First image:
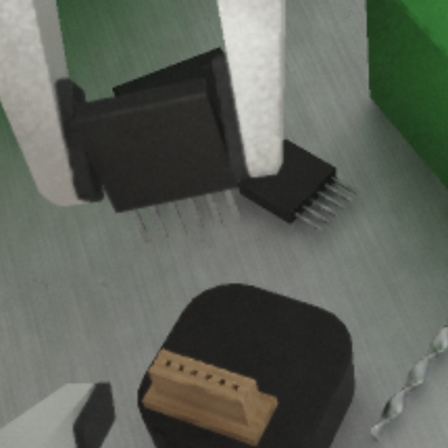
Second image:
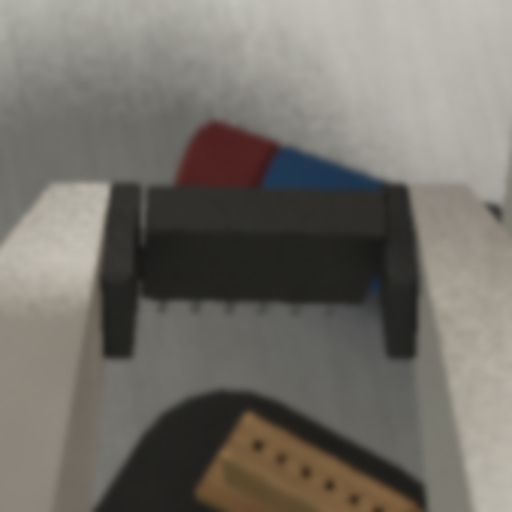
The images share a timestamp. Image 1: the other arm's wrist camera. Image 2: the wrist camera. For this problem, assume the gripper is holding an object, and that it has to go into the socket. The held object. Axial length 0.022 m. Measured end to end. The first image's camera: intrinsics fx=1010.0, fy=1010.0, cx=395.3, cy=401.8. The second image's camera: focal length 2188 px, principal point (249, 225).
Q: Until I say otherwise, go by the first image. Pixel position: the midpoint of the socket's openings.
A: (201, 374)
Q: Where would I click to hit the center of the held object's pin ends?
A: (193, 231)
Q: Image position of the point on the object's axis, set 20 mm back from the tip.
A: (144, 114)
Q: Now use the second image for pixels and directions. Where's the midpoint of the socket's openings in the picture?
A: (317, 478)
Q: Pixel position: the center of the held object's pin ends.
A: (245, 310)
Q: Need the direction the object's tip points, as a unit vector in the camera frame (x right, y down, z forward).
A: [-0.07, 0.33, 0.94]
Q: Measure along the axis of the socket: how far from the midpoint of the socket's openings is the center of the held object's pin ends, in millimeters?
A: 37 mm
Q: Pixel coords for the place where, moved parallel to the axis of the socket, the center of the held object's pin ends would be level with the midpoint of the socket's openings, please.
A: (259, 471)
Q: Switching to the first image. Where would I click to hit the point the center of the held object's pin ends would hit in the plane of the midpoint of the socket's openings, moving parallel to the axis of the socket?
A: (233, 374)
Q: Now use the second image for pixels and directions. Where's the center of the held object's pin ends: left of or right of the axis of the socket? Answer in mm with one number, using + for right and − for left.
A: -5
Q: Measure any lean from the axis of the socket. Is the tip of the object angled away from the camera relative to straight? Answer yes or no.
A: yes
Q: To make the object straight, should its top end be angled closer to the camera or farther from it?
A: It should be angled farther from the camera.
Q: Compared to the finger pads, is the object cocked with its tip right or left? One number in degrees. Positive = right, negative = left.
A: -4
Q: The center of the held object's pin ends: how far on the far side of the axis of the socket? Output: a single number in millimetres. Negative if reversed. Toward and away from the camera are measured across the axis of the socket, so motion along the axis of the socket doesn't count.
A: +1
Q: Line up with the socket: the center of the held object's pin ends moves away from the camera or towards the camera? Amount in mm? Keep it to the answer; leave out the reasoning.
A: Towards, 1 mm
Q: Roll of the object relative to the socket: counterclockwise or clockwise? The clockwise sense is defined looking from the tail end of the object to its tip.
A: Counterclockwise
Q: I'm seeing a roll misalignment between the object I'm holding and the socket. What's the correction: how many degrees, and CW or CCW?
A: 31° CW
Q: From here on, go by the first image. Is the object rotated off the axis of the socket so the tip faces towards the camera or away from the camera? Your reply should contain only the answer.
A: Towards
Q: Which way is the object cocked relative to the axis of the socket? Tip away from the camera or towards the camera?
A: Towards
